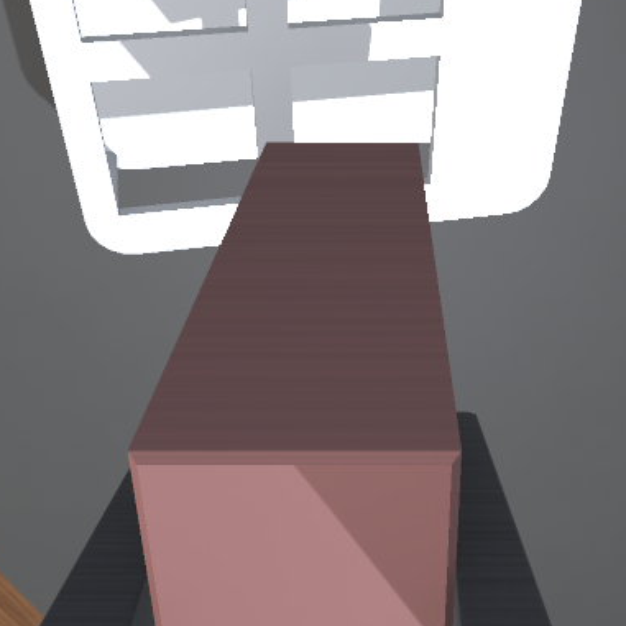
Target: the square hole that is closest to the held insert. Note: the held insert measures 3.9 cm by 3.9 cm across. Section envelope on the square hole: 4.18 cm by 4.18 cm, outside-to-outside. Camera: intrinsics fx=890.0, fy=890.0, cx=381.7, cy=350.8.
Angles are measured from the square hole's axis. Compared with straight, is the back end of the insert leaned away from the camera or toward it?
Toward the camera
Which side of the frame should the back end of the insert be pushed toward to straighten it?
Right
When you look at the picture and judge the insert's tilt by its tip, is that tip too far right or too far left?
The tip is too far right.
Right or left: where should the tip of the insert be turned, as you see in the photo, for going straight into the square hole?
left
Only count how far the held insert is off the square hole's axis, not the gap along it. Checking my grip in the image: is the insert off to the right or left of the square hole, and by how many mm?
Left, 14 mm
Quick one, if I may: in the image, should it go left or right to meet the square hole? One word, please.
right
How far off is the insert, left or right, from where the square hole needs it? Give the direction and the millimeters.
14 mm left
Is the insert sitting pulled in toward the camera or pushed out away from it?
Pushed out away from the camera, 2 mm.
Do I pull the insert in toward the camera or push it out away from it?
Pull it in toward the camera, 2 mm.
